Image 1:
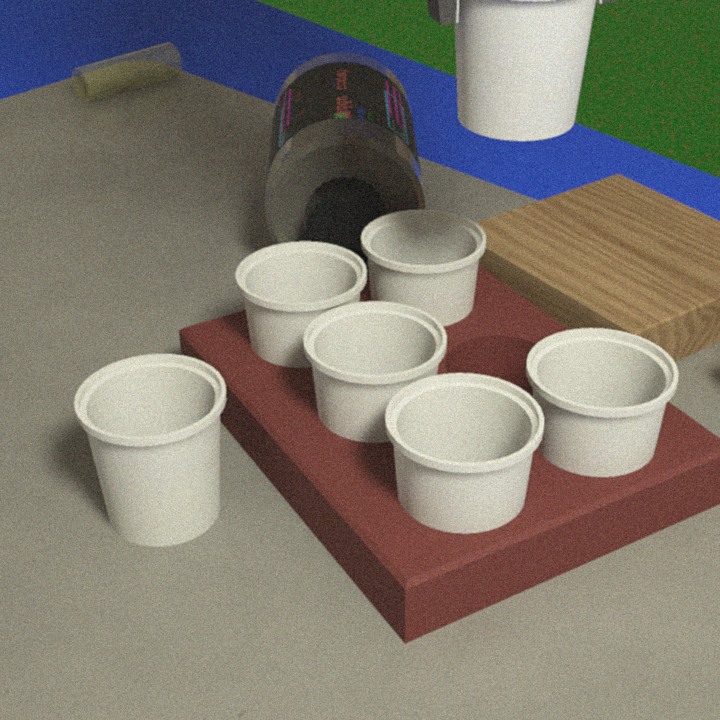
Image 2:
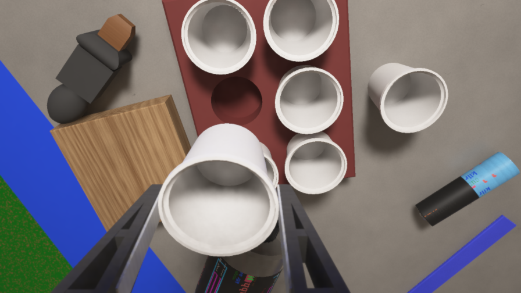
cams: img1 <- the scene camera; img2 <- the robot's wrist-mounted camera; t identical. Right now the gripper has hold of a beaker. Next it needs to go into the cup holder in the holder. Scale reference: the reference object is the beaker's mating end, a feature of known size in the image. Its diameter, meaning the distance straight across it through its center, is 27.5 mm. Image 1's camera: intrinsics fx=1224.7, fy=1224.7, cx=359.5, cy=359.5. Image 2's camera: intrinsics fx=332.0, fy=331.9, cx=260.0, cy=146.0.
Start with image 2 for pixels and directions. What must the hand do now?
It's lined up and straight, so slide it straight in.
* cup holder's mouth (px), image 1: (500, 364)
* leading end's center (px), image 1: (516, 117)
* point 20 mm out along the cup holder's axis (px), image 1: (504, 299)
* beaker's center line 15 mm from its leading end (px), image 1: (520, 56)
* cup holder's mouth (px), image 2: (236, 101)
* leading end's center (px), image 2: (228, 156)
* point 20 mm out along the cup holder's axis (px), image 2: (234, 113)
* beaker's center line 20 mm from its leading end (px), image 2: (223, 183)
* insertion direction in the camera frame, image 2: [-0.02, -0.43, 0.90]
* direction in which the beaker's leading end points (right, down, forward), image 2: [-0.01, -0.42, 0.91]
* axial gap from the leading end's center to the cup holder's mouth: 70.0 mm
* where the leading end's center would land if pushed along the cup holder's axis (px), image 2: (236, 101)
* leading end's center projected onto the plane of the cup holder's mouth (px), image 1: (501, 364)

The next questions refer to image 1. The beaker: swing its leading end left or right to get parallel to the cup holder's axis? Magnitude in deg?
0 deg
